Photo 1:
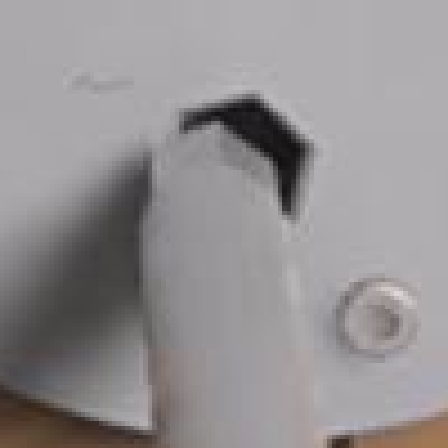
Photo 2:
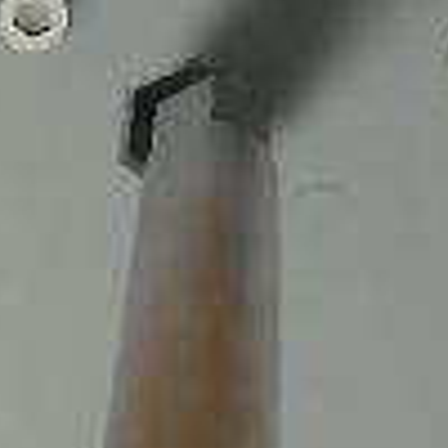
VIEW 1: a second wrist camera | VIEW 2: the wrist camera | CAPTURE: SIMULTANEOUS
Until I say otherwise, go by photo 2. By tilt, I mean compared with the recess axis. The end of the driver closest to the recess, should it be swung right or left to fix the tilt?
It should be swung left.
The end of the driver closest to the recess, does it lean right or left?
It leans right.
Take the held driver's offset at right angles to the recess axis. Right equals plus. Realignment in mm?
-1.6 mm
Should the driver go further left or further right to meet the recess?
left
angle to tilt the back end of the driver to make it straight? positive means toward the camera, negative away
+2°
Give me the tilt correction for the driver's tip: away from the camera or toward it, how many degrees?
Away from the camera, 2°
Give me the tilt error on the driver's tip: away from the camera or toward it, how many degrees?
Toward the camera, 2°
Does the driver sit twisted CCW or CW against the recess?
It sits twisted 7° CCW.
